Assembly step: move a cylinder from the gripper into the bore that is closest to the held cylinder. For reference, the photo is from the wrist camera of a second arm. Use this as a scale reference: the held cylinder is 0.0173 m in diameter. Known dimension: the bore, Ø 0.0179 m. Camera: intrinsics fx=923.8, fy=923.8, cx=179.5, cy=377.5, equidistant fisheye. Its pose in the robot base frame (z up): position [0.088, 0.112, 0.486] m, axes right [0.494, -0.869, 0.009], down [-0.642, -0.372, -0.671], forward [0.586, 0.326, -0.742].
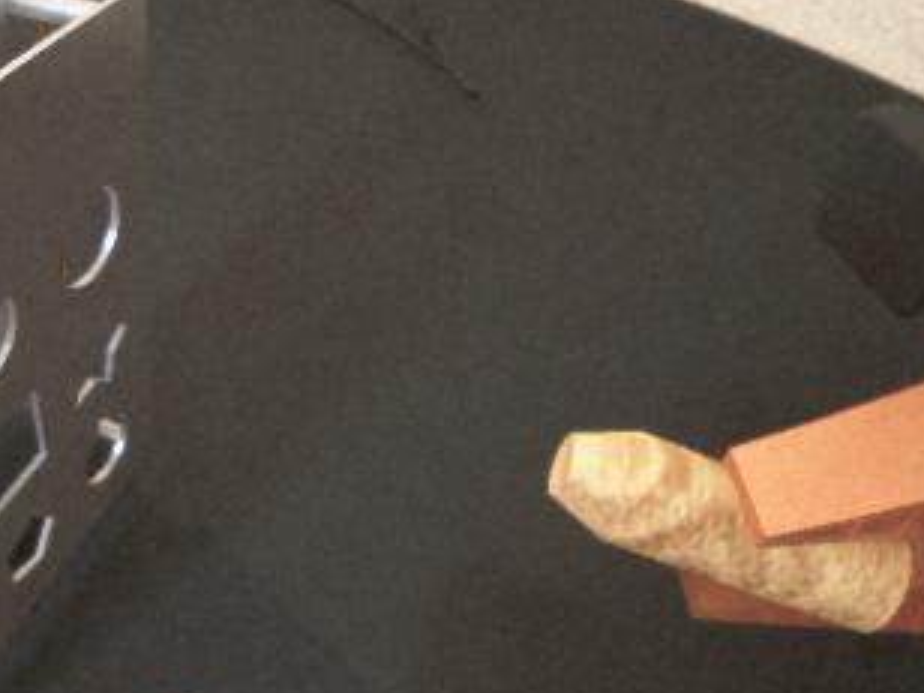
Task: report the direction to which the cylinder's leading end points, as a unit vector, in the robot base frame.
[-0.16, 0.98, 0.10]
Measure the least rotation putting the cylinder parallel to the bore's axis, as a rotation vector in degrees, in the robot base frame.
[-6, 0, -9]
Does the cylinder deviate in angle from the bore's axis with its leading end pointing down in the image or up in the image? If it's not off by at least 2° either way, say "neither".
down
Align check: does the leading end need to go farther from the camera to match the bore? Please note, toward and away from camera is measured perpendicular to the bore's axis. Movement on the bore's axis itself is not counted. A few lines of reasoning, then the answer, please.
Leading end at [561, 464], bore at [90, 237]
Gap along the axis ≈ 83.1 mm
Pushed straight in, it lands at [84, 270]
Its miss has a component of 6.7 px farther from the camera
Scale that way ≈ 2.72 px/mm
Offset = 6.7 / 2.72 = 2.5 mm
Final answer: no
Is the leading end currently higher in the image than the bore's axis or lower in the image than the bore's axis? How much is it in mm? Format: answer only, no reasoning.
5.5 mm lower
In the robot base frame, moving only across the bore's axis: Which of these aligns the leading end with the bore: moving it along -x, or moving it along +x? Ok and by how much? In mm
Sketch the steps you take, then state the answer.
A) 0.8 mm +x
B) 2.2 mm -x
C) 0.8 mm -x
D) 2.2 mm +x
Move down in the image ≈ -5.5 mm, along [-0.72, 0.00, -0.69]
Move farther from the camera ≈ -2.5 mm, along [0.69, 0.00, -0.72]
x: -5.5 × -0.72 + -2.5 × 0.69 = 2.2 mm
Final answer: D
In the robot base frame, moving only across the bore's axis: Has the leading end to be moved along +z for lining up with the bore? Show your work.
Move down in the image ≈ -5.5 mm, along [-0.72, 0.00, -0.69]
Move farther from the camera ≈ -2.5 mm, along [0.69, 0.00, -0.72]
z: -5.5 × -0.69 + -2.5 × -0.72 = 5.6 mm
Final answer: yes
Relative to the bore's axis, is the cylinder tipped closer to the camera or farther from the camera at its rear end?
farther
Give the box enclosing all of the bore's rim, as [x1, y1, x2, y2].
[59, 186, 119, 287]
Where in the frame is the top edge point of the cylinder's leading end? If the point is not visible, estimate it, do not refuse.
[572, 433]
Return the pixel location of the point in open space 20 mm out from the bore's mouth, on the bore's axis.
[195, 277]
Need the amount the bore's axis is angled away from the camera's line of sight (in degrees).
63
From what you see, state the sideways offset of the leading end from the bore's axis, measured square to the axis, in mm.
6.0
